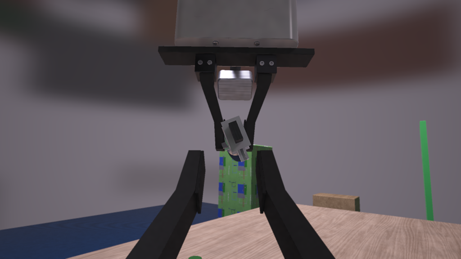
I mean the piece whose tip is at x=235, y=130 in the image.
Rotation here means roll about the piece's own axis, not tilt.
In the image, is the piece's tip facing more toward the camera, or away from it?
toward

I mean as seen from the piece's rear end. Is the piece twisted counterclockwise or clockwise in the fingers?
clockwise

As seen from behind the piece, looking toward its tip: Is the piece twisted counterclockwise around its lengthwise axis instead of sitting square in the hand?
no
